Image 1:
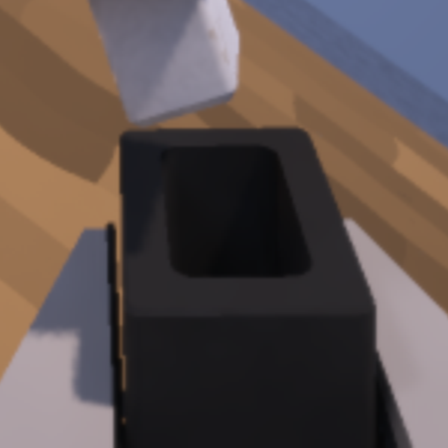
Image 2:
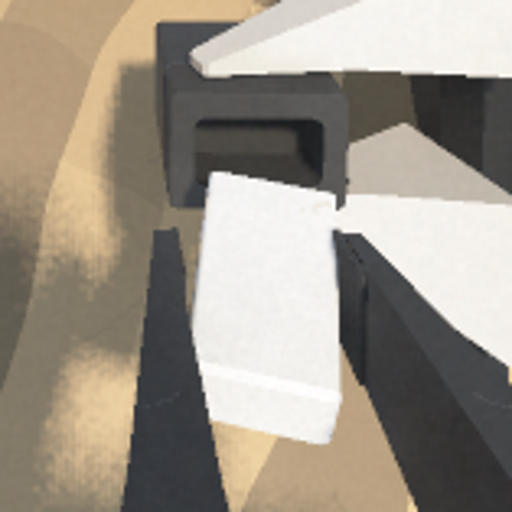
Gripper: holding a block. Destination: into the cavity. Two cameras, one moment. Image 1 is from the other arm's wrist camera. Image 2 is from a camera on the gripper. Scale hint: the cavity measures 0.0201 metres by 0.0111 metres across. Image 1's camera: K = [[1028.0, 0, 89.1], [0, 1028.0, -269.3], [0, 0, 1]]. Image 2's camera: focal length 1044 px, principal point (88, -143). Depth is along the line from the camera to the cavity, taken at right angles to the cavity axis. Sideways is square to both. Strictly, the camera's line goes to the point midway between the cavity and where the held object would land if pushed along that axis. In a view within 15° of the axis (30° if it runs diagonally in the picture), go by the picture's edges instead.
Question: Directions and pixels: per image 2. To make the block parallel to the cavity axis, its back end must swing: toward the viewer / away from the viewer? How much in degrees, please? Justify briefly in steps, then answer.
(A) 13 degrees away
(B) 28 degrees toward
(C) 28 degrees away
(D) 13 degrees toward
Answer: Tip at (269, 202)
30 mm back along its center line: (259, 377)
If it were straight, that would be at (310, 314)
The difference has a component of 51.9 px away from the viewer
At about 8.0 px/mm, that's 51.9 / 8.0 = 6.5 mm
Its back end leans asin(6.5 / 30) = 13° that way, so its tip points toward the viewer
So: D
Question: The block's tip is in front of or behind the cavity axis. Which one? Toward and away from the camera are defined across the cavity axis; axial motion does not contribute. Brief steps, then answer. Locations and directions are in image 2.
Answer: Image 2: tip at (269, 202), cavity at (258, 152)
Image 1: tip at (191, 84), cavity at (228, 204)
Let g be the gap along the axis, d the offset away from image 2's camera, and s the offset to the right in image 2
s ≈ -1.2 mm
In image 2 it looks 6.9 mm out along the axis: 0.4 g + 0.92 d + 0.01 s = 6.9
In image 1 it looks 9.2 mm out along the axis: 0.86 g - 0.23 d - 0.45 s = 9.2
Solving: g = 10.8 mm, d = 2.8 mm
So: behind
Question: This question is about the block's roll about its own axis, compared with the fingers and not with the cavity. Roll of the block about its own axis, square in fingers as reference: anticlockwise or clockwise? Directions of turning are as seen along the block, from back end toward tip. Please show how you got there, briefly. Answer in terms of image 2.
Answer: Across its tip, its midline runs from (213, 191) to (326, 213)
Square in the fingers, that would run from (212, 194) to (326, 210)
So it's rolled about 4° clockwise
So: clockwise
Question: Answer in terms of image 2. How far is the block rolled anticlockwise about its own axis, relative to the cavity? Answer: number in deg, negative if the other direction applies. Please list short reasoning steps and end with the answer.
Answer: Across its tip, its midline runs from (213, 191) to (326, 213)
Matched to the cavity, that would run from (212, 195) to (326, 208)
So it's rolled about 6° clockwise
So: -6
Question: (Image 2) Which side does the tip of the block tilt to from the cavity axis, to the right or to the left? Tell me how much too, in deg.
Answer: right, 16 degrees
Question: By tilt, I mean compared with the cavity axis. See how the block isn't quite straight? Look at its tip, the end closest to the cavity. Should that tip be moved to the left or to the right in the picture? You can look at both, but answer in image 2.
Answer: Left
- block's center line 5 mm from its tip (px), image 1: (171, 27)
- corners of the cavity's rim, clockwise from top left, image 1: (159, 146), (275, 144), (316, 276), (171, 278)
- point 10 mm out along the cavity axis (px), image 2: (269, 179)
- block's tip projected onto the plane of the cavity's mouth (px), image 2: (257, 171)
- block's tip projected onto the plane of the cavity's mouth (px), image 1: (193, 204)
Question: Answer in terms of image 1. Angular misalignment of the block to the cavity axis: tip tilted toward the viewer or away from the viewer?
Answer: toward
